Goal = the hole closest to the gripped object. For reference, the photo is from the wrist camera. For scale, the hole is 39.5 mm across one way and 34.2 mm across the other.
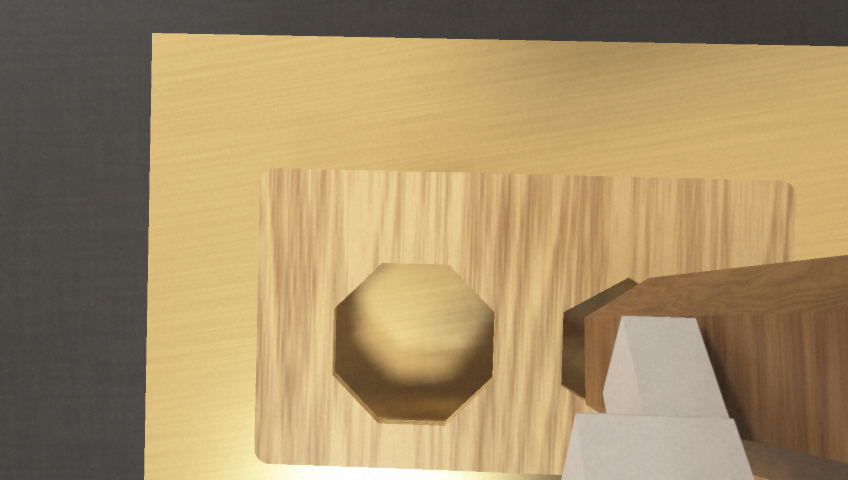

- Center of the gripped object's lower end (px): [650, 360]
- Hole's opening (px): [626, 351]
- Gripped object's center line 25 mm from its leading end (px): [718, 366]
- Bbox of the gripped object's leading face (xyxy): [584, 282, 714, 441]
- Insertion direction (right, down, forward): [0.03, -0.02, 1.00]
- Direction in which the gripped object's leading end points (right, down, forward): [-0.25, 0.11, 0.96]
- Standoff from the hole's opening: 22.7 mm
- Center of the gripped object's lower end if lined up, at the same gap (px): [650, 368]
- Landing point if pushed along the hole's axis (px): [626, 344]
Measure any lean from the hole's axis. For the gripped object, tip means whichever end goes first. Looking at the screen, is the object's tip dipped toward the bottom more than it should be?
Yes
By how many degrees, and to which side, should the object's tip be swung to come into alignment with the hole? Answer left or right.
16 degrees, right
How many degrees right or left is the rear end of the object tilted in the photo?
16° right.
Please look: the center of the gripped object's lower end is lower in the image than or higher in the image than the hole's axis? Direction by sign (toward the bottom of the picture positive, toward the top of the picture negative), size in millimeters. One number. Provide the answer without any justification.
-1.7
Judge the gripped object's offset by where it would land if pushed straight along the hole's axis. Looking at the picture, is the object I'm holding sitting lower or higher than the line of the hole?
higher
